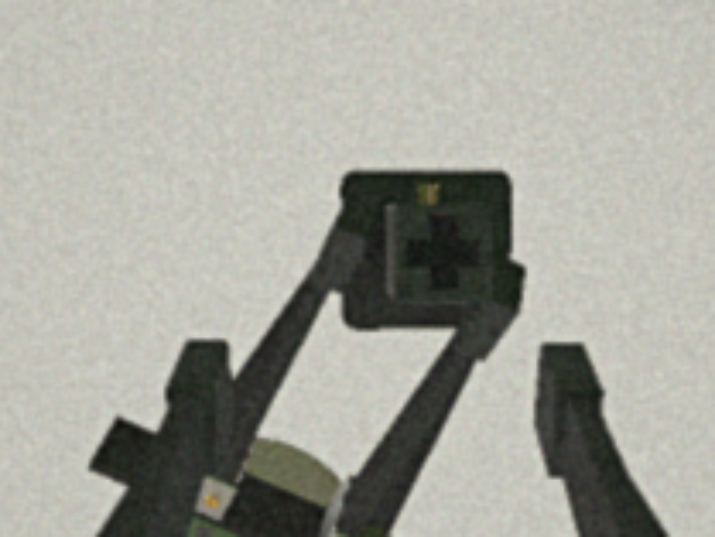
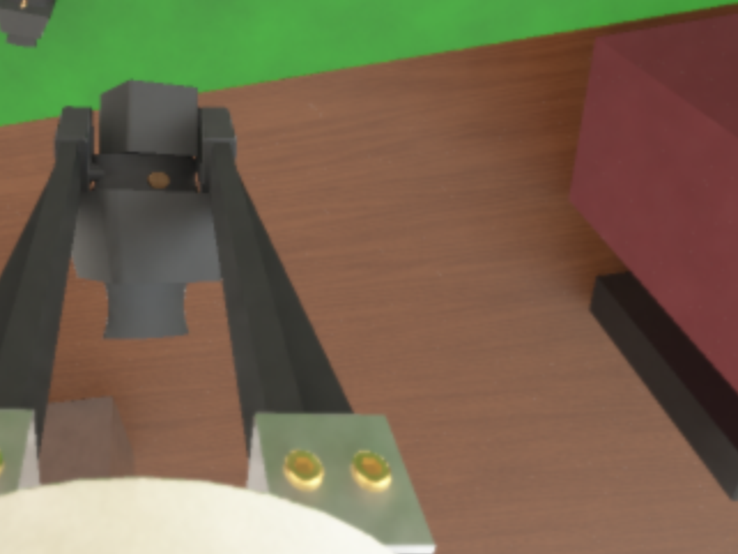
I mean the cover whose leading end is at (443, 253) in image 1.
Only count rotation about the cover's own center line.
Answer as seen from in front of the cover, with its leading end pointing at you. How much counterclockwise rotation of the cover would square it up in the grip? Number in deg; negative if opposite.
-26
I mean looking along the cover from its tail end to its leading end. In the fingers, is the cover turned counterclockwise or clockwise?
clockwise
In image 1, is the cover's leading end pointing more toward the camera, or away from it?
toward
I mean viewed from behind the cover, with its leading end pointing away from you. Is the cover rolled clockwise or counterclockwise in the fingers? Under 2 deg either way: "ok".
clockwise
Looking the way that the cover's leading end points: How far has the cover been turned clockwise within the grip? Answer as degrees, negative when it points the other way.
26
